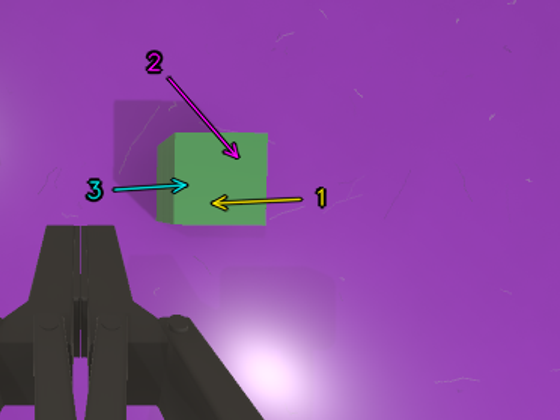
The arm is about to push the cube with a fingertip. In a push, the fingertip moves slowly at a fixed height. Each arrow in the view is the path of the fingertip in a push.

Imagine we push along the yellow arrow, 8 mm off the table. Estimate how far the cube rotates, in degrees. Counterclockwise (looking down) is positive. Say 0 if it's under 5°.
-23
